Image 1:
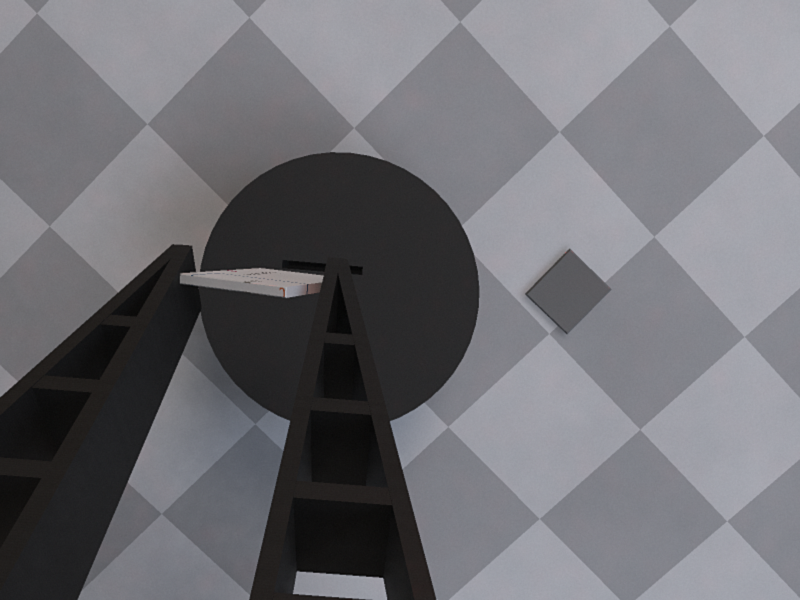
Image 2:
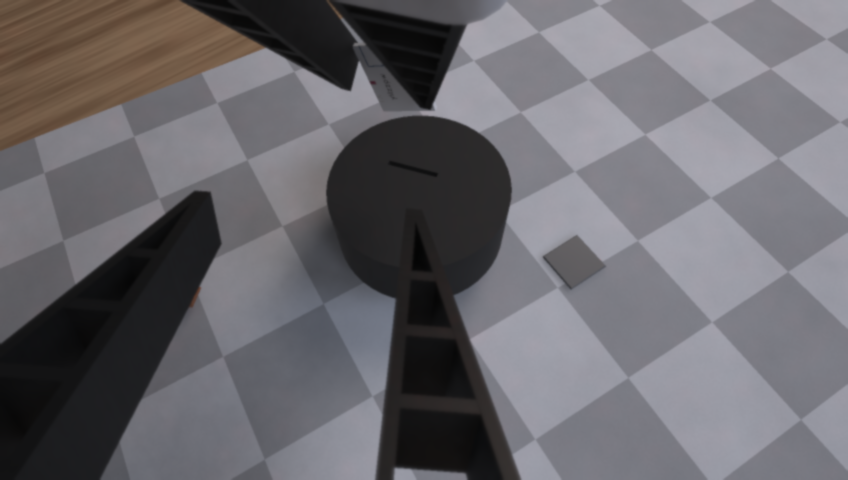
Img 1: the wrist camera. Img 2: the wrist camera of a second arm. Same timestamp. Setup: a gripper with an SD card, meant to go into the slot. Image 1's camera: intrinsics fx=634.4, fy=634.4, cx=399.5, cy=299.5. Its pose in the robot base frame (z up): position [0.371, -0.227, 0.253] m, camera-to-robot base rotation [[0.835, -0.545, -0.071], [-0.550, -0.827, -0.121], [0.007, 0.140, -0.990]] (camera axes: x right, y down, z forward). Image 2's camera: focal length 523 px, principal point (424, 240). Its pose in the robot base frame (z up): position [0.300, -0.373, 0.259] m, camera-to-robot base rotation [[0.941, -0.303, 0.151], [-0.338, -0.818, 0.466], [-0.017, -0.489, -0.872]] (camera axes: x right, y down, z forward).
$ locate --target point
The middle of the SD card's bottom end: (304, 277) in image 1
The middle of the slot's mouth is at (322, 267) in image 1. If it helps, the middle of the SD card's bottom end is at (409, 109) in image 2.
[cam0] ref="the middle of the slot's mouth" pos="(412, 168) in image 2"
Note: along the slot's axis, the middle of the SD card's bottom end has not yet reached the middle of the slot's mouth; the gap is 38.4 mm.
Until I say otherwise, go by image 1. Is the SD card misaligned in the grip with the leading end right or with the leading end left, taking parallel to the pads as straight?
right

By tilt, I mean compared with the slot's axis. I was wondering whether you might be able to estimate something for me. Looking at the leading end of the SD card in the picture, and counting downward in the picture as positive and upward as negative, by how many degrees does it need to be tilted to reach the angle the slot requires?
-3°

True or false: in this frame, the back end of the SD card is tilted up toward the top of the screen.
True

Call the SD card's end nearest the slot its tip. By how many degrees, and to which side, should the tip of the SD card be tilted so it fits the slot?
18° to the left

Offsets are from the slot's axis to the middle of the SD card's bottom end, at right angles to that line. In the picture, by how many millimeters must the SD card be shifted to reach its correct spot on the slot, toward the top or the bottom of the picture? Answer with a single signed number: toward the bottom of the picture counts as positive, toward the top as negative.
+1 mm
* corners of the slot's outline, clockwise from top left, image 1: (282, 259), (362, 266), (362, 275), (281, 268)
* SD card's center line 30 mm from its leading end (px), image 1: (236, 284)
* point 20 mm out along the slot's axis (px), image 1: (314, 273)
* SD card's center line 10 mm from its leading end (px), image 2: (401, 90)
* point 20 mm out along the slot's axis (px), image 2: (411, 141)
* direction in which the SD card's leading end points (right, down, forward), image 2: [0.31, 0.57, 0.76]
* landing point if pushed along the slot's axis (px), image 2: (413, 167)
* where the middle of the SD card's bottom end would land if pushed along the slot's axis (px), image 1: (322, 264)
